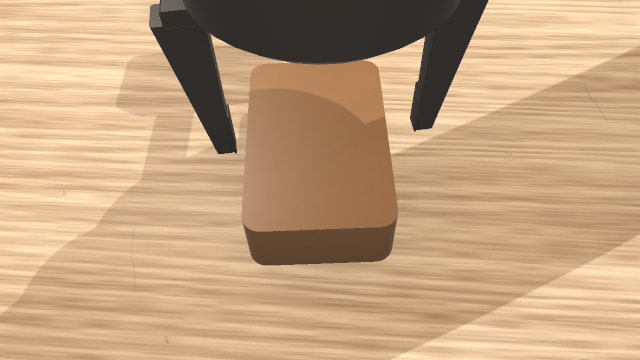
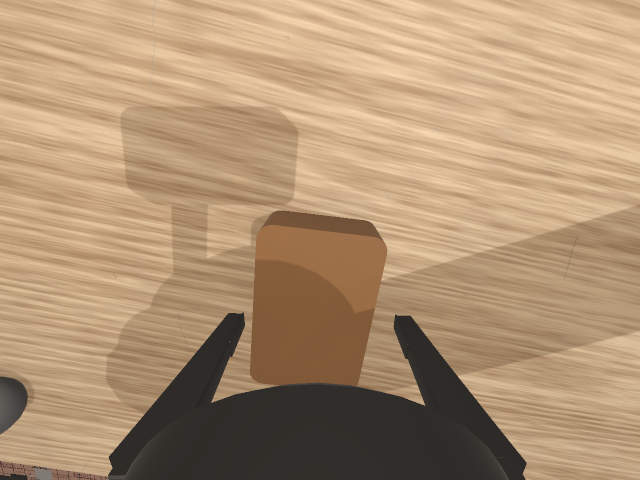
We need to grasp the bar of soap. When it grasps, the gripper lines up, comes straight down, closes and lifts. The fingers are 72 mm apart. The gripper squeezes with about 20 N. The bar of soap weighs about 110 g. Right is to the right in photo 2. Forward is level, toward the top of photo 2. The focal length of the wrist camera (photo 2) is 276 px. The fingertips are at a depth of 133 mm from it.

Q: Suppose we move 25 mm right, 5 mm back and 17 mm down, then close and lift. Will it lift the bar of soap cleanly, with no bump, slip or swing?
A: No.

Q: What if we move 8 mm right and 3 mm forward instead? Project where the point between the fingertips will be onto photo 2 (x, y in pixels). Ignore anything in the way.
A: (335, 315)
